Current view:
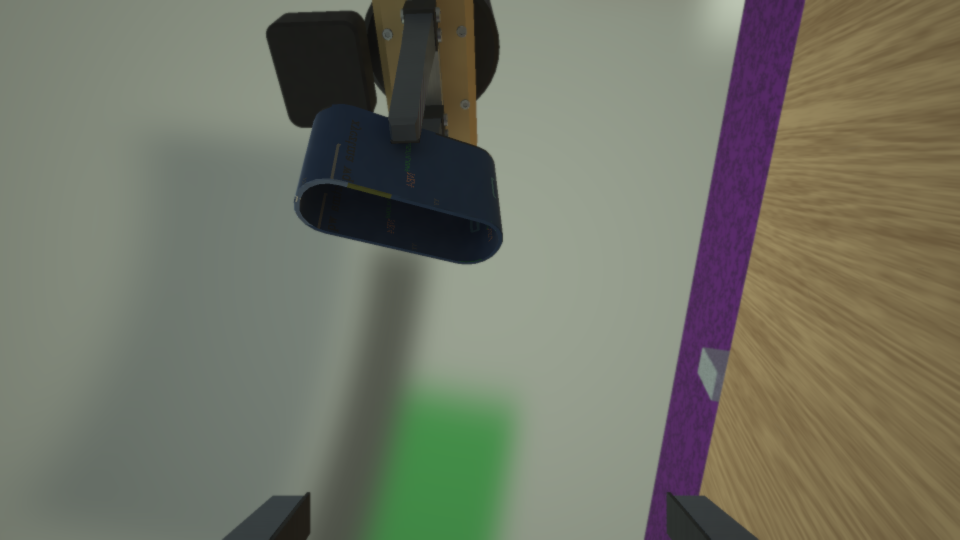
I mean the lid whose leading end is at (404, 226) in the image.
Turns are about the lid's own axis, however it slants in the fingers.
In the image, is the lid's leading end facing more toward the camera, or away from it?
Toward

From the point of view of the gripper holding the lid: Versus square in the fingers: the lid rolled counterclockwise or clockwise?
Counterclockwise

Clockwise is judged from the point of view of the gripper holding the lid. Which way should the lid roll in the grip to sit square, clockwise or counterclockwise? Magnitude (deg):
Clockwise, 25°

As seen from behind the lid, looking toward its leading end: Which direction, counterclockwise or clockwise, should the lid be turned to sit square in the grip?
Clockwise

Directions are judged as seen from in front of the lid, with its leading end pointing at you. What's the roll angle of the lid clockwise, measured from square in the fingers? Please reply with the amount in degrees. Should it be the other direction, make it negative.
25
